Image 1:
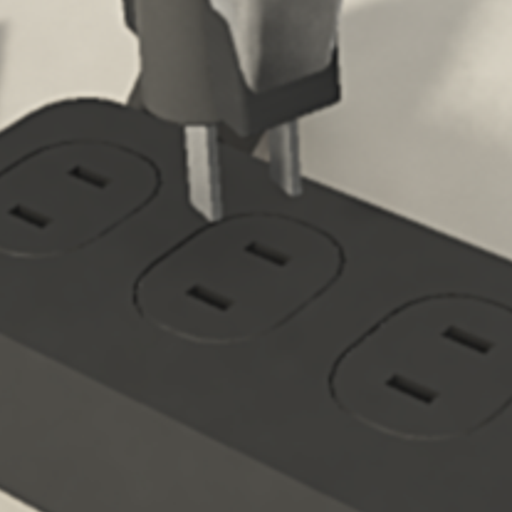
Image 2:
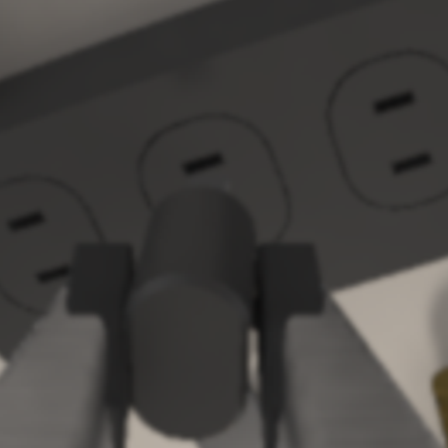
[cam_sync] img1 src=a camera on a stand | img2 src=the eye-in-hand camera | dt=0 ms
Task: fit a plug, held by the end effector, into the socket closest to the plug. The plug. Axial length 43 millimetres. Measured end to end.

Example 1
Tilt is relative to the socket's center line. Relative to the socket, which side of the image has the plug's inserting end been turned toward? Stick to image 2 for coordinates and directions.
Right
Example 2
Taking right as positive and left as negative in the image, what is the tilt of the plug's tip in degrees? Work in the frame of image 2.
4°
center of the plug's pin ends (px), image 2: (209,212)
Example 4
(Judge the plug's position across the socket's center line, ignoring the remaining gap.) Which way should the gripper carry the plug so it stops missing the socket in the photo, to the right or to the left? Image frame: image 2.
It should carry it to the right.
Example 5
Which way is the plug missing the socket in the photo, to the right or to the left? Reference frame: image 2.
It's missing it to the left.
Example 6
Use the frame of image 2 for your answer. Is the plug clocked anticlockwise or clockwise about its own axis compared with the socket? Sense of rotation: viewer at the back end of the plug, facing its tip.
clockwise
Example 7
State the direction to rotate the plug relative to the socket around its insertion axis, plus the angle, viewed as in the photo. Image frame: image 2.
counterclockwise, 21°
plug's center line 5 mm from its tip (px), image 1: (244,169)
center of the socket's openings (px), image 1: (239,275)
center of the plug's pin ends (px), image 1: (246,200)
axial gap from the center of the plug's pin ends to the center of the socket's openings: 11.3 mm
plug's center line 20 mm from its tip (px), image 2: (200,274)
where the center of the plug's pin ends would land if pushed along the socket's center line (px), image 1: (252,265)
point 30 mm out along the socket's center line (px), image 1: (223,95)
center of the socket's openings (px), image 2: (215,192)
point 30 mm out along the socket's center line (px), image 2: (214,289)
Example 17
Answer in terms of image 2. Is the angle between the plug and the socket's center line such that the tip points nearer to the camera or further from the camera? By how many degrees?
3 degrees further
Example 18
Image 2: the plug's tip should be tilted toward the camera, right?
yes
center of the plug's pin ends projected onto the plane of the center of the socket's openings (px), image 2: (210,180)
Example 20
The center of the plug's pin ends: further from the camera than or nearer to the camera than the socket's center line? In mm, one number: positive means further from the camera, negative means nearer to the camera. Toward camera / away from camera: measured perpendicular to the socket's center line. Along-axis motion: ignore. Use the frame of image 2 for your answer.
-2.6
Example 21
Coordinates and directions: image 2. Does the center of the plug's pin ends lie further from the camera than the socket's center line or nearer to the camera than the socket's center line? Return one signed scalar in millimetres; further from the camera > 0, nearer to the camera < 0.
-2.6
